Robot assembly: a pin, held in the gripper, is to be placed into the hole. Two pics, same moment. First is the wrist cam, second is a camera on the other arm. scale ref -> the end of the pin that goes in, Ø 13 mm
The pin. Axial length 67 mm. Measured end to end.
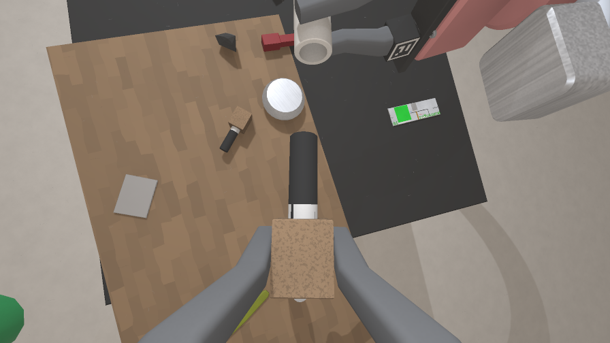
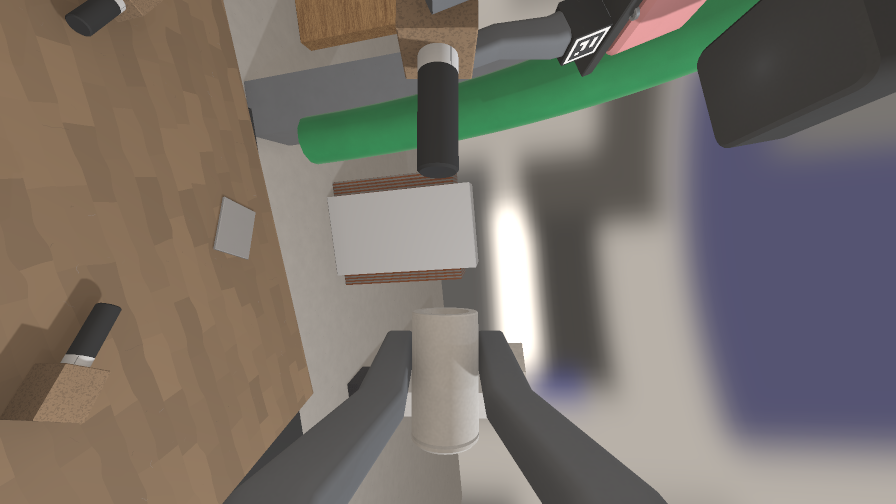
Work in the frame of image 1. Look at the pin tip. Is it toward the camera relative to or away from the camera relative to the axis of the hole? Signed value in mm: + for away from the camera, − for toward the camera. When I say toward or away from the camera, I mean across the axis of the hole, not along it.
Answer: 2.1

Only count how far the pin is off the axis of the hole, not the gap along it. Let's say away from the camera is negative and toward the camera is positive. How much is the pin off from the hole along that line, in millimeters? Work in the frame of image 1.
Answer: -2.1 mm

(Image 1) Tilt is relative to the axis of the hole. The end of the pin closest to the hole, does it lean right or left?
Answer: It leans right.

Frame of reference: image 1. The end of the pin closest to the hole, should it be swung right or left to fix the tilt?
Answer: It should be swung left.

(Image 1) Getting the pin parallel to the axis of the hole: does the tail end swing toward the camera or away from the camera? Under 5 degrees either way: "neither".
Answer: neither
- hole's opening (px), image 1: [313, 53]
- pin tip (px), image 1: [303, 135]
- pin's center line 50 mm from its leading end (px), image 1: [302, 246]
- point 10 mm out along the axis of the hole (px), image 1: [313, 71]
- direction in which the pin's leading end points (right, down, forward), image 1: [0.01, -0.98, 0.18]
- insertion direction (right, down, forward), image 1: [-0.02, -0.98, 0.18]
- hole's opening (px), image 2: [445, 311]
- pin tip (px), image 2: [437, 172]
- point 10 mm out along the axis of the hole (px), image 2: [445, 275]
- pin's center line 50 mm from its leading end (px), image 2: [438, 22]
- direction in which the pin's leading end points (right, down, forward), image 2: [0.00, 1.00, -0.10]
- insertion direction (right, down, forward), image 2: [0.00, 1.00, -0.07]
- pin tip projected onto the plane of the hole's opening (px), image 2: [437, 308]
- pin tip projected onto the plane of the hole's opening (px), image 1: [302, 56]
